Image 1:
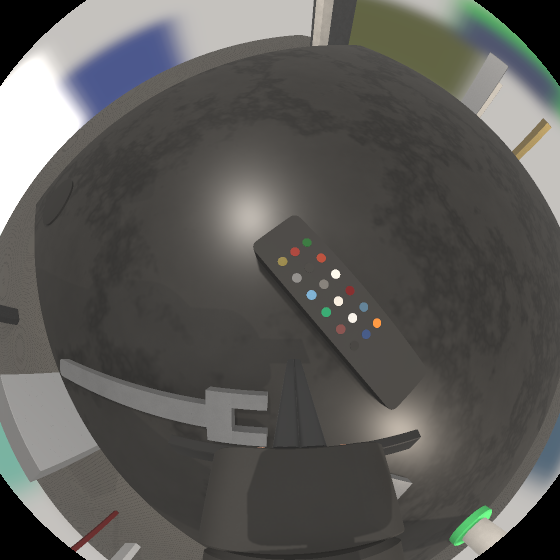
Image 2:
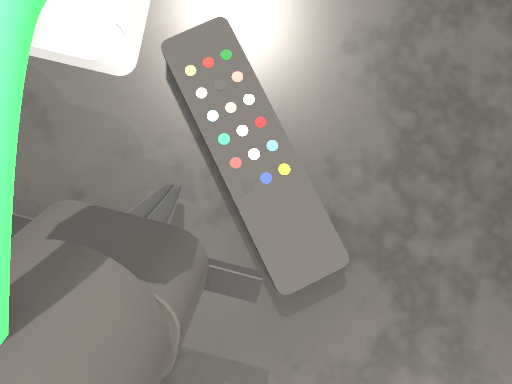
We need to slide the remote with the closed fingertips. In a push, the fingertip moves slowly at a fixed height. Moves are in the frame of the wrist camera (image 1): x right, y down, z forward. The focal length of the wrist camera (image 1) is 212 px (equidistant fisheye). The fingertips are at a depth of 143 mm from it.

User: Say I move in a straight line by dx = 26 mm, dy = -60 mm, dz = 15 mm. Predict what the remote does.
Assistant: It slides, and turns clockwise by about 20° (seen from above).

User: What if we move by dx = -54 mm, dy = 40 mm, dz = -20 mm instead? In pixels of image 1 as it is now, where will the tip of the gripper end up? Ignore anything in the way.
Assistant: (217, 418)
